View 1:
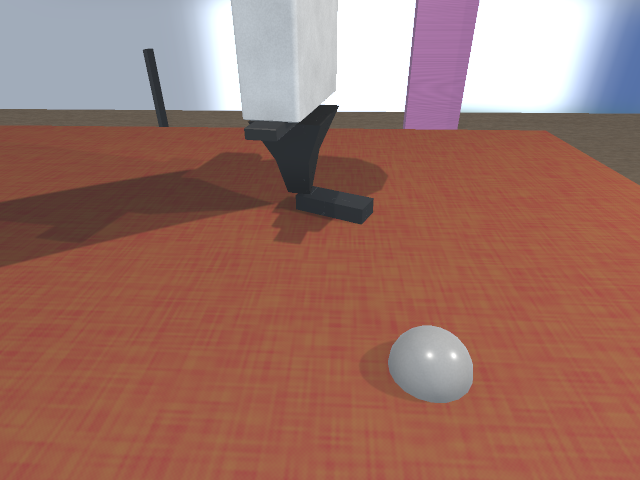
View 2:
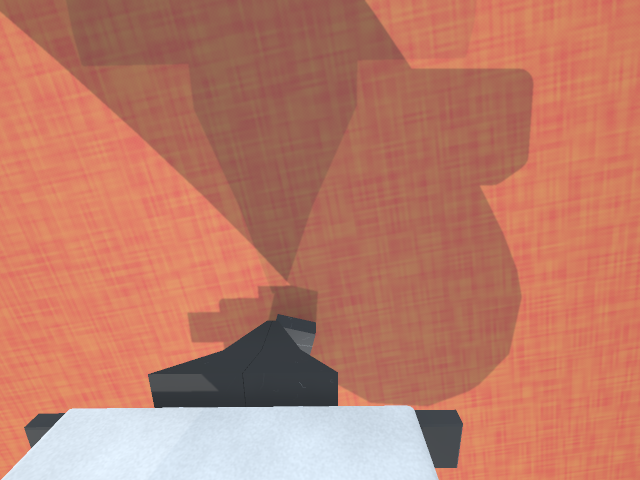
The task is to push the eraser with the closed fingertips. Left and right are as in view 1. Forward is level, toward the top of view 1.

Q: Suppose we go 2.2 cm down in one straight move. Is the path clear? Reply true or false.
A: false
